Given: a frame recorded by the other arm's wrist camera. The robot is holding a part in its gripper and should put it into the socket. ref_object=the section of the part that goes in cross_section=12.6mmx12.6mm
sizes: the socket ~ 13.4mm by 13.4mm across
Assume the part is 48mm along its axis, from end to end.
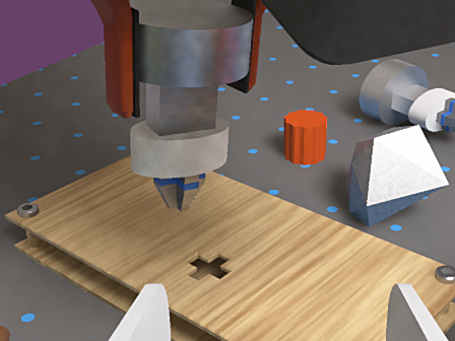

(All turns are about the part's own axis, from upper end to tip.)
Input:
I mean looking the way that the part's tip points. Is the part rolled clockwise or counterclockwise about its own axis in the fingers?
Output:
clockwise
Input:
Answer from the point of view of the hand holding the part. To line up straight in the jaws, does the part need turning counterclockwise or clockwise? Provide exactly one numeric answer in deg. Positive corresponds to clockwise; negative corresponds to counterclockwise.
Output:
-11
